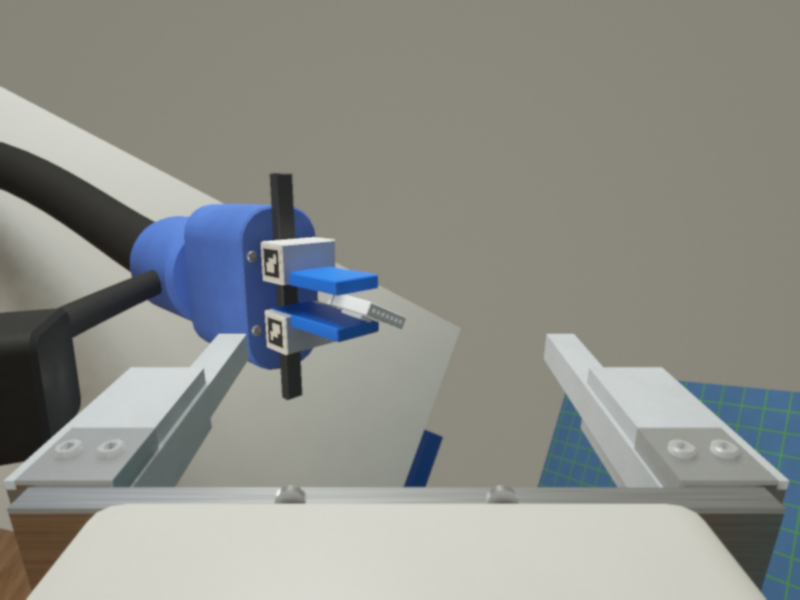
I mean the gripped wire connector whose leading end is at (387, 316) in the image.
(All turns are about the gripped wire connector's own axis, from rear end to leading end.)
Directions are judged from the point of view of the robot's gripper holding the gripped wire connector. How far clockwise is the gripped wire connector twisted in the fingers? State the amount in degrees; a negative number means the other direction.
-26
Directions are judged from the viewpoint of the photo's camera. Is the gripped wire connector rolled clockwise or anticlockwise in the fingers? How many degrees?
26 deg clockwise
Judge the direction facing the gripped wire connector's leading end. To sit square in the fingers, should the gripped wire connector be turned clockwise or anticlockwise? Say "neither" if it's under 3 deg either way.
anticlockwise
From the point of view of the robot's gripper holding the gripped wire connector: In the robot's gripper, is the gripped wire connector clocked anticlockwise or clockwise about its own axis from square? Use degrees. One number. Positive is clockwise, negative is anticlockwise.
-26
